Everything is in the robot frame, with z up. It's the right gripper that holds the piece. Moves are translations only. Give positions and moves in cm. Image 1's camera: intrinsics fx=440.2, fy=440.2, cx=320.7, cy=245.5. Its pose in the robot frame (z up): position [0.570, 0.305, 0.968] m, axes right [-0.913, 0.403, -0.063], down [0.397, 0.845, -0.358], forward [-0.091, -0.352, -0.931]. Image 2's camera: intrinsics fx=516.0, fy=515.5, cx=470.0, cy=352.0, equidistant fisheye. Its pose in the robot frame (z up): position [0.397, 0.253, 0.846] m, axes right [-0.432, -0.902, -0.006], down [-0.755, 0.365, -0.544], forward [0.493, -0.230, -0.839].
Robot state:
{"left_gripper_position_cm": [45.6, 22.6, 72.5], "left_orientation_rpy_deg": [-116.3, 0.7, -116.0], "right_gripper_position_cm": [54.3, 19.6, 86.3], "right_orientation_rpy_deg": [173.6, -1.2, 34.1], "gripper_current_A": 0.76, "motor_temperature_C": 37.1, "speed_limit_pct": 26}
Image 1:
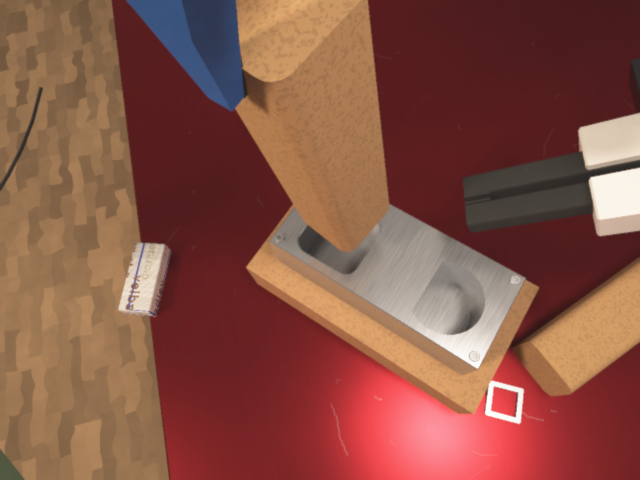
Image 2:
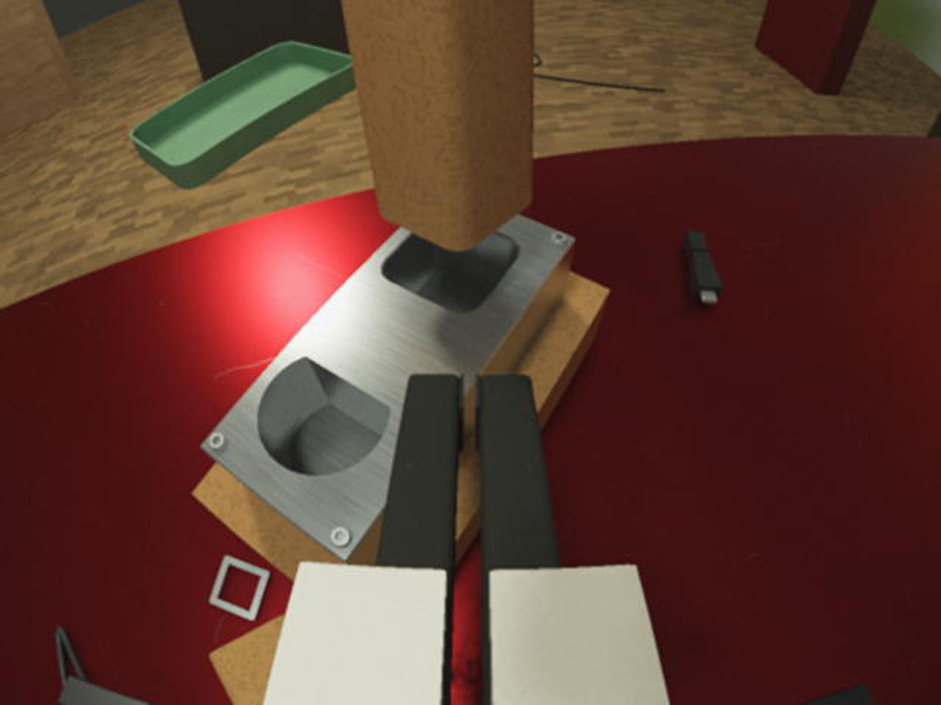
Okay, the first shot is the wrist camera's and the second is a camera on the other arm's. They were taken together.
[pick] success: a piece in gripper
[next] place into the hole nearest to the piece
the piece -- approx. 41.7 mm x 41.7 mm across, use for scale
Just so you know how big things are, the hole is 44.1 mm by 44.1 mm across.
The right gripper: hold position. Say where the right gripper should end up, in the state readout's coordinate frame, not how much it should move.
[54.3, 19.6, 86.3]
